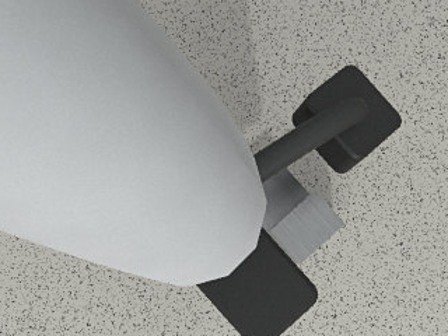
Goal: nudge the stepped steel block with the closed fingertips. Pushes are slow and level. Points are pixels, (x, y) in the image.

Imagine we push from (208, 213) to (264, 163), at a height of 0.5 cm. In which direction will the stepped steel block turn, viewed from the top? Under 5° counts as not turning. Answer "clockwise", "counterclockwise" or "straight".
clockwise
